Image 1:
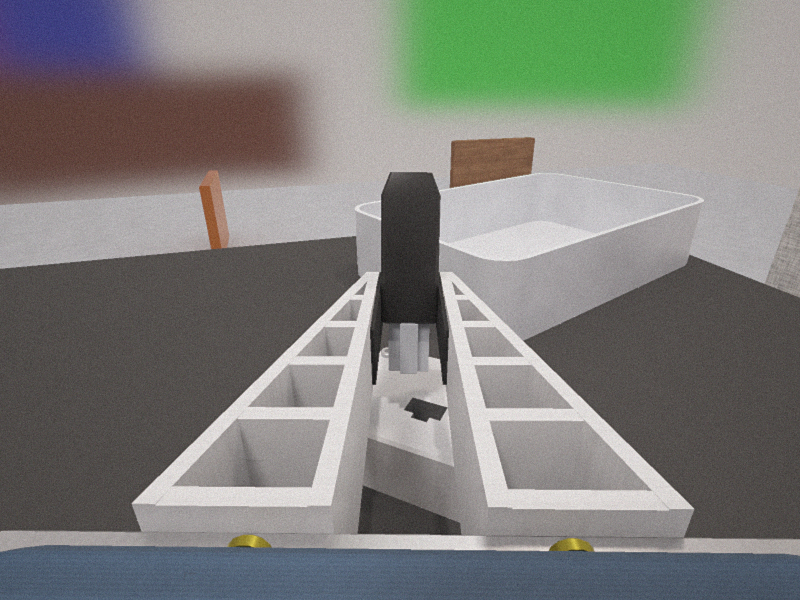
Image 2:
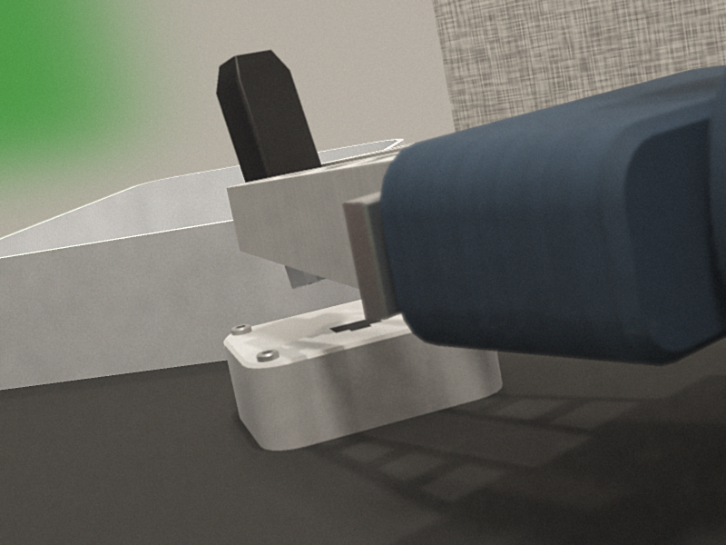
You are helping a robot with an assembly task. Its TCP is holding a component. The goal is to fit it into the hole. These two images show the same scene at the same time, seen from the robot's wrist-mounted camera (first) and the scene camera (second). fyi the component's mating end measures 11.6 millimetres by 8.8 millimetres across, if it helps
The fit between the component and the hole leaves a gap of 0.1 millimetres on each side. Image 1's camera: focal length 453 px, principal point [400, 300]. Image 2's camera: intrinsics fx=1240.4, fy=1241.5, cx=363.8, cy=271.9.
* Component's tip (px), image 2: [319, 281]
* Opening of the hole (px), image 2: [355, 324]
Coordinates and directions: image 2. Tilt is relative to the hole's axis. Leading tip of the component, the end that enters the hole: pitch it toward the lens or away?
Away
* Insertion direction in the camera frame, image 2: [0.19, 0.97, 0.18]
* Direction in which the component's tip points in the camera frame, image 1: [-0.01, 0.98, 0.22]
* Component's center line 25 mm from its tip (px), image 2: [286, 181]
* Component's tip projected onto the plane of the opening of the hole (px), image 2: [328, 330]
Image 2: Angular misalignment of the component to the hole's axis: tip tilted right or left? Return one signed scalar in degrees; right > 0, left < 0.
7
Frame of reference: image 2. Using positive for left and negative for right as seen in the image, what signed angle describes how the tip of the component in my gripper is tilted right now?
-7°
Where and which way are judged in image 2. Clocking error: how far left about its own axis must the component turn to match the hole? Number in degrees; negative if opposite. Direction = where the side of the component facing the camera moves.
24
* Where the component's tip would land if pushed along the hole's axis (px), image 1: [408, 400]
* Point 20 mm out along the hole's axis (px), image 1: [426, 352]
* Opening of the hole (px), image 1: [425, 408]
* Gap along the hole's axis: 12.2 mm
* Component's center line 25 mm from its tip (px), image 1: [409, 285]
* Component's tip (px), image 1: [408, 367]
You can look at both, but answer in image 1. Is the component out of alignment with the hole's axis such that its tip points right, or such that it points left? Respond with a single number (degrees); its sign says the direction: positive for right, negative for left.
-1
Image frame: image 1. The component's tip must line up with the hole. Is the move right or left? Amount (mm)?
5.3 mm right
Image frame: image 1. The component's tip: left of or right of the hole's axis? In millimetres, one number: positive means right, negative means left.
-5.3
